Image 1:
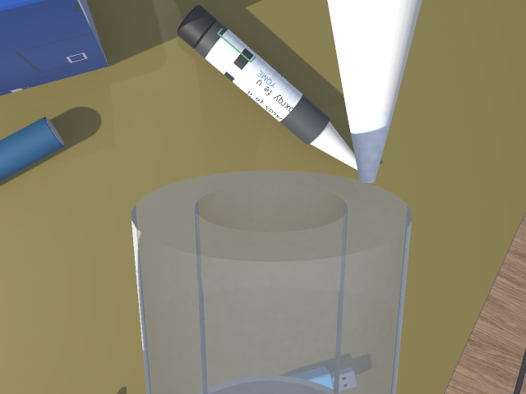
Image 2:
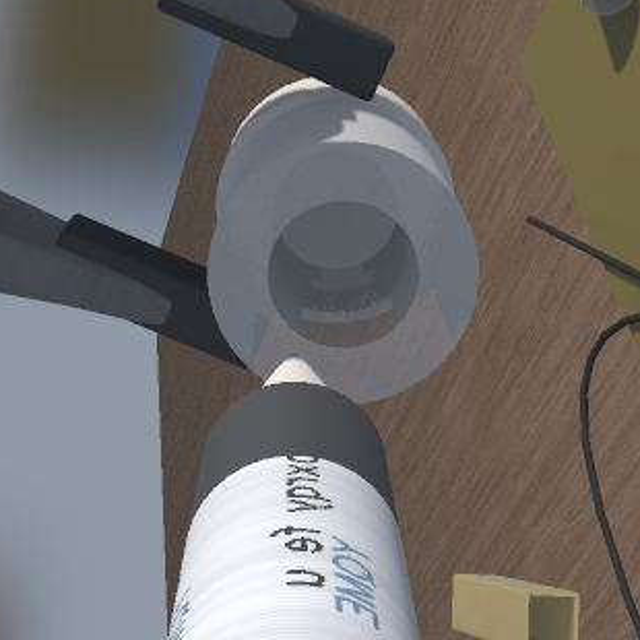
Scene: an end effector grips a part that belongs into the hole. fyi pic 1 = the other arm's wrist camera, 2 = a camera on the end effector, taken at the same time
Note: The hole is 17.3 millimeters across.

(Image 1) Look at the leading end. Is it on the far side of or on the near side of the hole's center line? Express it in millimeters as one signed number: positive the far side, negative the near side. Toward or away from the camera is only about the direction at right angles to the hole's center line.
-0.4
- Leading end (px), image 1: (367, 181)
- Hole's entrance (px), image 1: (271, 204)
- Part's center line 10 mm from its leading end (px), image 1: (370, 87)
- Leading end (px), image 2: (294, 360)
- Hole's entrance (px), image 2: (343, 275)
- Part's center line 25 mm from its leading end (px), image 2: (294, 444)
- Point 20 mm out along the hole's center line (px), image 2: (349, 329)
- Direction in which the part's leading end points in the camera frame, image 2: [-0.01, -0.14, 0.99]
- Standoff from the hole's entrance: 3.2 mm
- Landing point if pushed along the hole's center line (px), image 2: (294, 351)
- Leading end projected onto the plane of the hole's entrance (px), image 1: (365, 208)

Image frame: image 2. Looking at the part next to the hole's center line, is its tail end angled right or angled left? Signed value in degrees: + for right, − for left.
0.5
